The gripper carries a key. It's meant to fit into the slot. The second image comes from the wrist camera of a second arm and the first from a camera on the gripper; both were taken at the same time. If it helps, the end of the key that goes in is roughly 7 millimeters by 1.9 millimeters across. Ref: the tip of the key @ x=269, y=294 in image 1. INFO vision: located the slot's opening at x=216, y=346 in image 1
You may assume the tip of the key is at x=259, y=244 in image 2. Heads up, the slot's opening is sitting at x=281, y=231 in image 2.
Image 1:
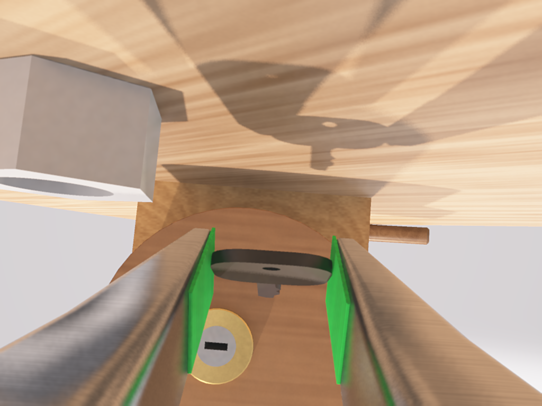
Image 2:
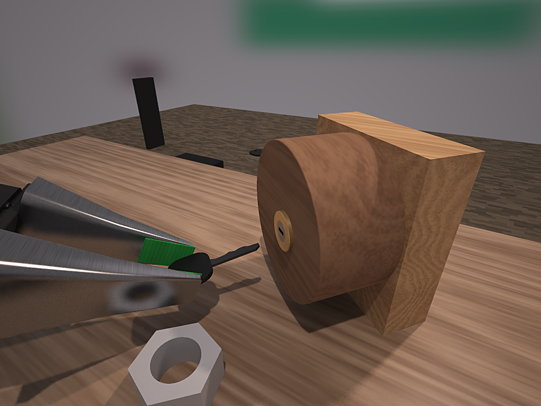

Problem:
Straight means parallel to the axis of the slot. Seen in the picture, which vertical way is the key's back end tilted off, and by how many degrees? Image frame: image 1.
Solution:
Up, 10°

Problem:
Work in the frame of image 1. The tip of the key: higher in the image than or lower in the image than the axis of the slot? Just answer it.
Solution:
higher

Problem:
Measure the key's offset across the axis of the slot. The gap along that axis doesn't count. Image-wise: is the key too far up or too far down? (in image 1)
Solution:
Too far up

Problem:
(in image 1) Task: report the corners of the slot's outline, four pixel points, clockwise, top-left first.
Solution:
x=204, y=341, x=227, y=343, x=227, y=350, x=204, y=349

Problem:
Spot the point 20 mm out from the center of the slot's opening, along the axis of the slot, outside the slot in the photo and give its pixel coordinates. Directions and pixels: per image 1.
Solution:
x=209, y=356

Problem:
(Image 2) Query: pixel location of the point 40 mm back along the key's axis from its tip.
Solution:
x=199, y=267

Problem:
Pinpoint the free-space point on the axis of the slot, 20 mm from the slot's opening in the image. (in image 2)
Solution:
x=248, y=238

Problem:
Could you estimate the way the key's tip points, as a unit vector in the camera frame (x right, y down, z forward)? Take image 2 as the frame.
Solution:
[0.92, -0.32, 0.22]

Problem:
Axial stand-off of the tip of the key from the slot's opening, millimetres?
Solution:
8.7 mm

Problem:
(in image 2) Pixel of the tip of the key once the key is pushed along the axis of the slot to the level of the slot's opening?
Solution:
x=271, y=242

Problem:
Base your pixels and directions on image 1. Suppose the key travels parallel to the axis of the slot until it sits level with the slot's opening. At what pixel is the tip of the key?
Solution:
x=269, y=293

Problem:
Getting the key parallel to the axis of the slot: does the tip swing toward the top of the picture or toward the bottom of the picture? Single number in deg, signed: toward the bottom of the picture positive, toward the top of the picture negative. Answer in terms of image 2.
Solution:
9

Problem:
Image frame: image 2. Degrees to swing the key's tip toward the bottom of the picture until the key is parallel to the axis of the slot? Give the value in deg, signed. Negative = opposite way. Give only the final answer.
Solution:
9
